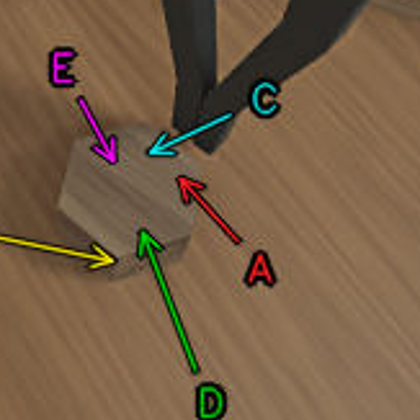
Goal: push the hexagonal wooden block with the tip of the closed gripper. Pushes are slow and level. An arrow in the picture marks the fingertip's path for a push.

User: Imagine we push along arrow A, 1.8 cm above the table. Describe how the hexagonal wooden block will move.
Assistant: It slides, and turns counterclockwise by about 30° (seen from above).
